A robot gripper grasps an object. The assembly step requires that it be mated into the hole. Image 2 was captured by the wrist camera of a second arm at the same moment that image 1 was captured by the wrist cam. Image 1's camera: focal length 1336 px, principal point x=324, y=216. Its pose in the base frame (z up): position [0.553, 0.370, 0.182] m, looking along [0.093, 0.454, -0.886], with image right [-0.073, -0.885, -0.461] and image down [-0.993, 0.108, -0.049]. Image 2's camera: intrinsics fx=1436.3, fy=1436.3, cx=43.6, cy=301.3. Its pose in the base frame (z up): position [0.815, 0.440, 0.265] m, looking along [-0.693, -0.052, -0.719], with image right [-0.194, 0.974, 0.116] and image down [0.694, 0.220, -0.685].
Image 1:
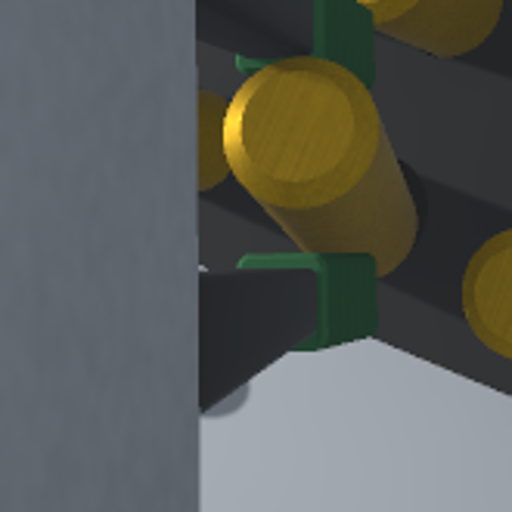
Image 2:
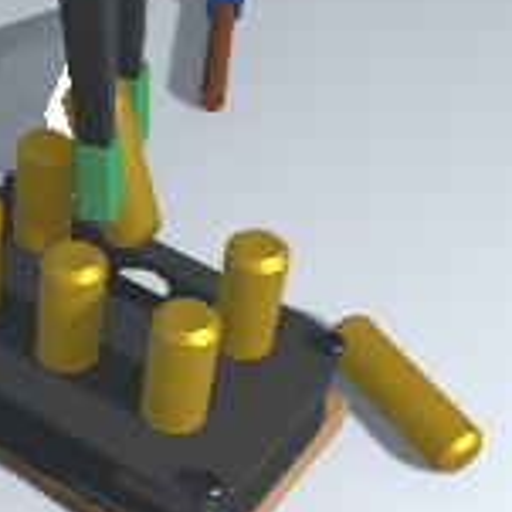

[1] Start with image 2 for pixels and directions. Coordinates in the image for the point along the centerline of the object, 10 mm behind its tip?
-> x=124, y=201

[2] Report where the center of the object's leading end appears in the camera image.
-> x=132, y=230

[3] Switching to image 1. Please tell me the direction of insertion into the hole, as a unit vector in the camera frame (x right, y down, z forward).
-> [0.39, 0.02, 0.92]

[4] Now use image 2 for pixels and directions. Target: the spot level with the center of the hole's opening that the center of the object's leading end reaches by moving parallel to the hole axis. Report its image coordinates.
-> x=127, y=273

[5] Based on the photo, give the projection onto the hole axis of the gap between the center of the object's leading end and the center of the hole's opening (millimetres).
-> 13.6 mm

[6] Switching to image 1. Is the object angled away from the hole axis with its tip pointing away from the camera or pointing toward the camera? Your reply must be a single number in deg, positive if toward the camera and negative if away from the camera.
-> -13.2

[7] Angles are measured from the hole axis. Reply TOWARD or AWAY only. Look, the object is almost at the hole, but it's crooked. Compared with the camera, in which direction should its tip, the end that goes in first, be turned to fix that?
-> TOWARD

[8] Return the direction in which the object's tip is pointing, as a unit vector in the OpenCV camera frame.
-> [0.15, 0.21, 0.97]

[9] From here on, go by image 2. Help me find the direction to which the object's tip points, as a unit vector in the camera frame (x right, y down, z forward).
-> [0.24, 0.63, 0.74]

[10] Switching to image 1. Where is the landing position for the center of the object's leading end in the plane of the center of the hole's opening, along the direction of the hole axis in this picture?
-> x=397, y=228

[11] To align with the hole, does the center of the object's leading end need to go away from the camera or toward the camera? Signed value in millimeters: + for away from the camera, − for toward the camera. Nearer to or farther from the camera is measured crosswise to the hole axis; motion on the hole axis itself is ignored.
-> 3.4

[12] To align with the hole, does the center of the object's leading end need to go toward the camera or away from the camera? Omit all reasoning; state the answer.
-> away

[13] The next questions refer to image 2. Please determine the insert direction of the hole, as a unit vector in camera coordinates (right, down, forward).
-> [-0.05, 0.73, 0.68]

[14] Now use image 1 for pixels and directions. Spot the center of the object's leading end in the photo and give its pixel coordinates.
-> x=360, y=226

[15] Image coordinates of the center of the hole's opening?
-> x=374, y=208

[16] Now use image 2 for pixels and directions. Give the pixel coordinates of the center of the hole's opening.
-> x=138, y=283

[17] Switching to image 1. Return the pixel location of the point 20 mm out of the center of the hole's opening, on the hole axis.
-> x=314, y=204

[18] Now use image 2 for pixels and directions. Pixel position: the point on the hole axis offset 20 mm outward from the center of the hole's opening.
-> x=146, y=219

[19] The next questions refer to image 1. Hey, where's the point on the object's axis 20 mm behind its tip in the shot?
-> x=336, y=189

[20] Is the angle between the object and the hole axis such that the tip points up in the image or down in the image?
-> down

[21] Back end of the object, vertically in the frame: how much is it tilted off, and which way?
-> 11.5°, up

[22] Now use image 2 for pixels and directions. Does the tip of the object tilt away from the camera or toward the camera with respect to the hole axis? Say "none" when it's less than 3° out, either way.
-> away

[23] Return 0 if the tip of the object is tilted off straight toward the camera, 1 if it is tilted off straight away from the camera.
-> 1
